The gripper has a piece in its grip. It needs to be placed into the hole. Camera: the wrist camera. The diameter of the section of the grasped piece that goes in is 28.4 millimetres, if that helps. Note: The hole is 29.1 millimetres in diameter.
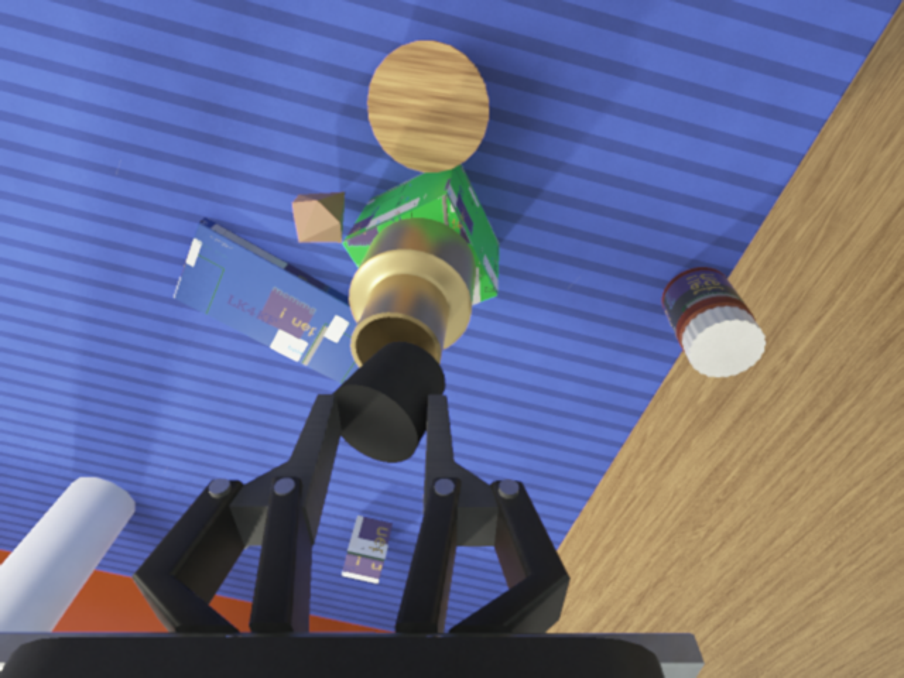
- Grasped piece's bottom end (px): (410, 373)
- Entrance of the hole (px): (395, 351)
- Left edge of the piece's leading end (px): (377, 357)
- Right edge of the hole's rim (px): (435, 362)
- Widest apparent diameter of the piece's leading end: 77 px
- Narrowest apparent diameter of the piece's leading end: 53 px
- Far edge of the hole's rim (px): (388, 381)
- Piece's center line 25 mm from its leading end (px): (373, 423)
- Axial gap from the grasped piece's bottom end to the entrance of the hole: 11.5 mm
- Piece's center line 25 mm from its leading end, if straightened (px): (396, 427)
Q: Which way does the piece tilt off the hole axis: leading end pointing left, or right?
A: Right
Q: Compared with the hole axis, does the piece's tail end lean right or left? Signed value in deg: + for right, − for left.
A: -16
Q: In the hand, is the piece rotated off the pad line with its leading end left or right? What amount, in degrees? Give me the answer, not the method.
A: Right, 22°
